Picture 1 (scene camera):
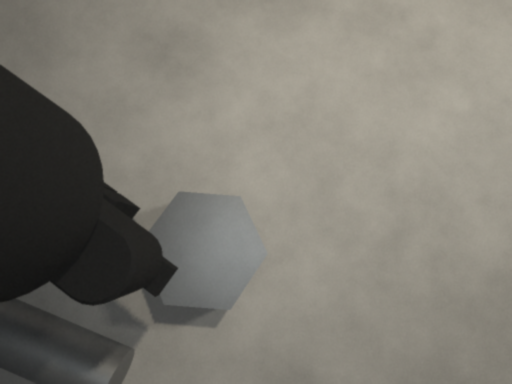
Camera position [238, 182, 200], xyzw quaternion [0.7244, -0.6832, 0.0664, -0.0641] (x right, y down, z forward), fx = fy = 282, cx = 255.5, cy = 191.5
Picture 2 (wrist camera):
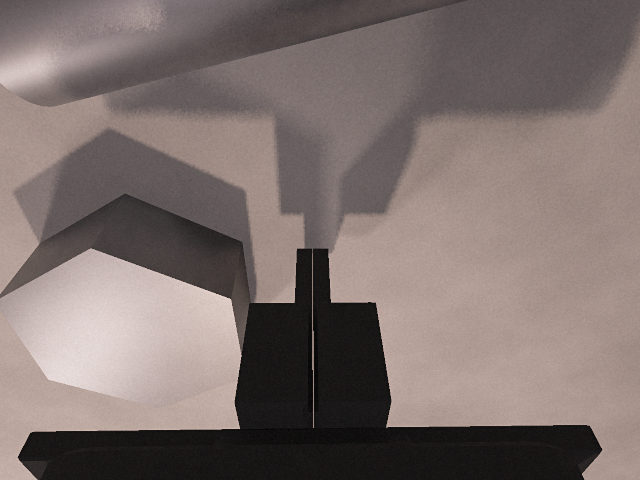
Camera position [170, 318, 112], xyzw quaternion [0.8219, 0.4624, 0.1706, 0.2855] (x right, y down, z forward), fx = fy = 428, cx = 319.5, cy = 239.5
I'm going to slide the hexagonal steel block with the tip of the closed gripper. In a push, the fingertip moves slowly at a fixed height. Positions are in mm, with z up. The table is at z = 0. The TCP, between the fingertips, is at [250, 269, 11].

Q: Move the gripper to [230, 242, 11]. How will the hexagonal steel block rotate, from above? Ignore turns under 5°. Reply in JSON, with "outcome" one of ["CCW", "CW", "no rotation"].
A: {"outcome": "CCW"}

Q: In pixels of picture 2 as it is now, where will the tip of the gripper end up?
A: [205, 264]

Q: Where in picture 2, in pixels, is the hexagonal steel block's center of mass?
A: [144, 311]

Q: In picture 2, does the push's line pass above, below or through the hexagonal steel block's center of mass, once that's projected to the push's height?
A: Above it

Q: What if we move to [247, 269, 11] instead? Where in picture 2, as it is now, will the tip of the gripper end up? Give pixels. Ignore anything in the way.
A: [306, 264]

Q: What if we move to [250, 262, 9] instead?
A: [293, 276]
